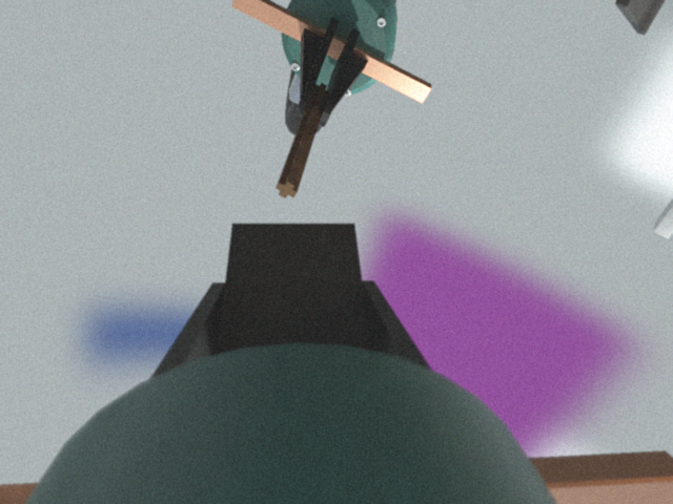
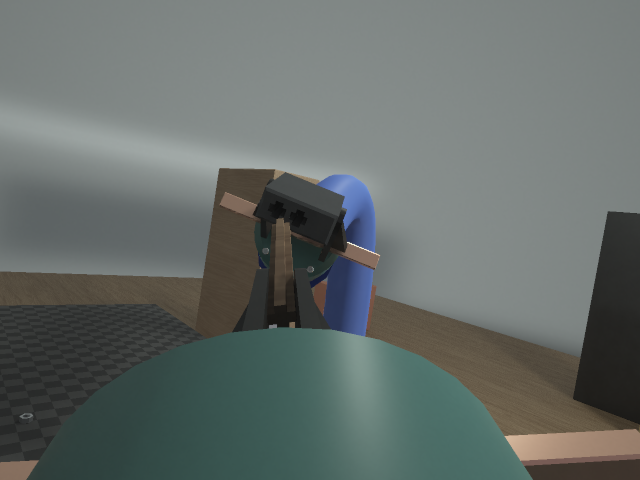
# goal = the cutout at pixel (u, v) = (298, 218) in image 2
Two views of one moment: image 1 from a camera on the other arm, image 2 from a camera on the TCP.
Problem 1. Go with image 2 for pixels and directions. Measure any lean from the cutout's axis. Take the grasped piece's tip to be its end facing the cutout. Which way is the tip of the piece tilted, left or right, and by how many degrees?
Left, 12 degrees
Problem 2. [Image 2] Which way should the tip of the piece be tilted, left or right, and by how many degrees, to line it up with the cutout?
Right, 12 degrees
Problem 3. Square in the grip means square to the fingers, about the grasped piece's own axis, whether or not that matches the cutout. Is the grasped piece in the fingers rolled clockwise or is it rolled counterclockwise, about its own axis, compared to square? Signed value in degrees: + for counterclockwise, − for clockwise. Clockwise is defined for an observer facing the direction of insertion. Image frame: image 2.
7
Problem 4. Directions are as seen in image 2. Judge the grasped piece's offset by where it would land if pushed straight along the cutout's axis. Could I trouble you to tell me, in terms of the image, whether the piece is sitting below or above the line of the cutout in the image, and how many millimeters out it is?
Above, 2.3 mm
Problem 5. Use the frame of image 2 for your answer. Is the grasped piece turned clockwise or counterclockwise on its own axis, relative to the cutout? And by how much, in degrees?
27 degrees counterclockwise
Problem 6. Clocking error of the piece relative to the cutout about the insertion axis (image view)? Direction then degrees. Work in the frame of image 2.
CCW 27 deg
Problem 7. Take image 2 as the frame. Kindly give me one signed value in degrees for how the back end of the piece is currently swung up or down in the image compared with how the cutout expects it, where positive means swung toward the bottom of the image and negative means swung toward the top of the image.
+2°
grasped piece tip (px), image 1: (286, 190)
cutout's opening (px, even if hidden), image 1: (297, 236)
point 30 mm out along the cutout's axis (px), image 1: (297, 178)
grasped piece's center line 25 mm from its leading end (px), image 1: (299, 152)
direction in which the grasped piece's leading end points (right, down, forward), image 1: [-0.13, 0.71, -0.69]
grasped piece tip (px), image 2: (281, 226)
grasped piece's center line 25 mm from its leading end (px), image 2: (281, 246)
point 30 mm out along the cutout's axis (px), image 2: (286, 235)
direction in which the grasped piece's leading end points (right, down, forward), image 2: [-0.09, -0.33, 0.94]
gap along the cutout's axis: 24.3 mm
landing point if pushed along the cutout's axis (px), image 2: (291, 213)
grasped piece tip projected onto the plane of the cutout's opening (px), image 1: (285, 238)
